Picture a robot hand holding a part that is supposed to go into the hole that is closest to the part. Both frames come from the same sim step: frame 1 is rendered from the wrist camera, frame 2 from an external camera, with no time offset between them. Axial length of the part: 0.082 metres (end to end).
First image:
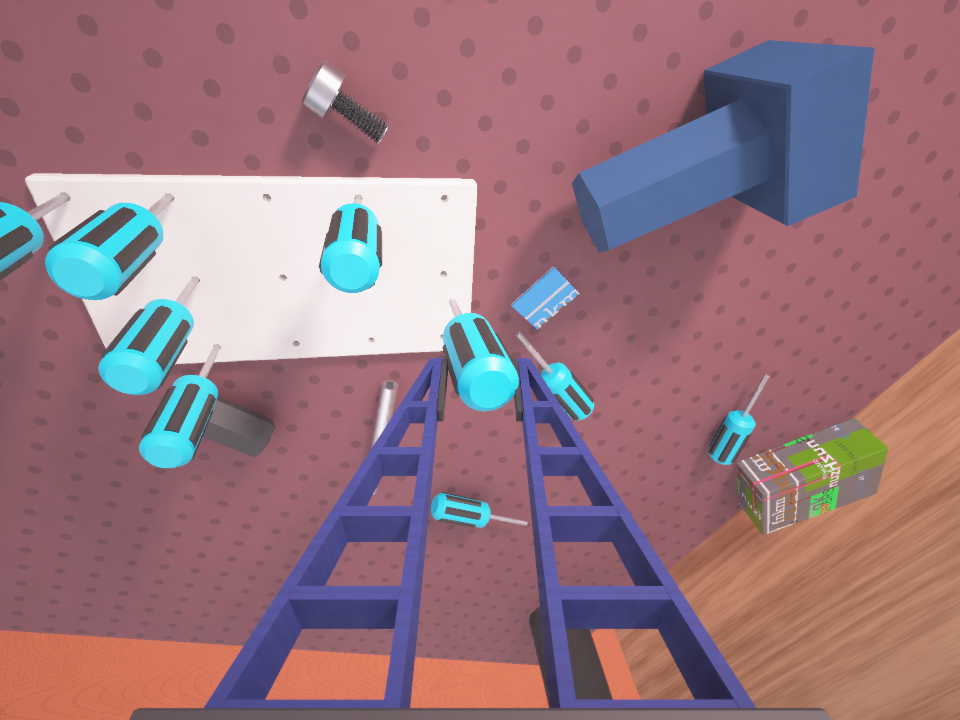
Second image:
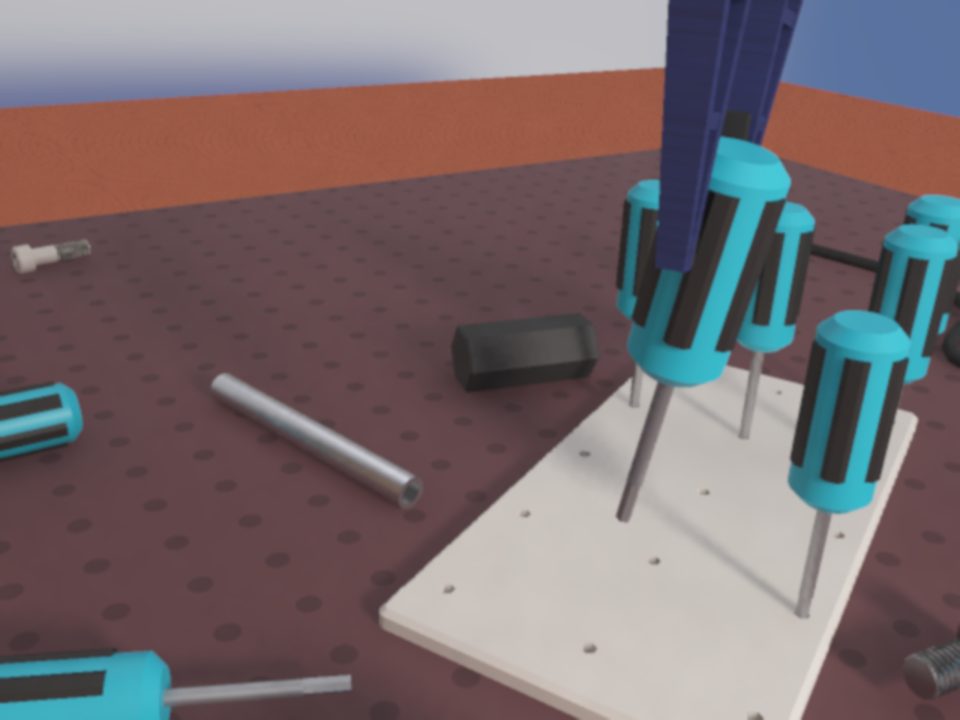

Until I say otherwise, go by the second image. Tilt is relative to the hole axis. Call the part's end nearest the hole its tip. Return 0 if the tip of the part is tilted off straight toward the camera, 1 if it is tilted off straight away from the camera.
1

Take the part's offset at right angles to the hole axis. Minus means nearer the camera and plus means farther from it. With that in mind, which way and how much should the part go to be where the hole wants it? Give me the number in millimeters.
+1.5 mm

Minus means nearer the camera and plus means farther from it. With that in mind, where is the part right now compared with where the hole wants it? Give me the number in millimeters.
-1.5 mm

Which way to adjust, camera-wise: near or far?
Far.

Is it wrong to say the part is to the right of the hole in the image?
No

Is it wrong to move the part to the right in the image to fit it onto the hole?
Yes

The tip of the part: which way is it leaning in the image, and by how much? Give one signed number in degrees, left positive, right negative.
8.9°
